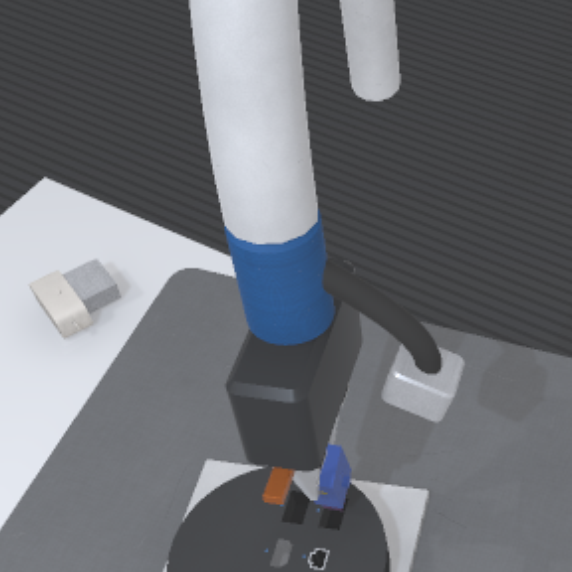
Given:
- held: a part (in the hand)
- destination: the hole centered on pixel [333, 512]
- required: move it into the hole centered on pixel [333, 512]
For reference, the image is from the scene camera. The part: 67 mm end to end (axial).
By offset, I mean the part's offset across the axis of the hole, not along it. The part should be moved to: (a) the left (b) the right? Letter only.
a
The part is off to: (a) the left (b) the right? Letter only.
b
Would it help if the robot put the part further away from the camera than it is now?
No
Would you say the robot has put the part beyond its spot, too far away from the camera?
Yes
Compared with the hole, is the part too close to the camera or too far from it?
Too far
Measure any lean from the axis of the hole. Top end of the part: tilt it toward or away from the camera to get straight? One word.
away
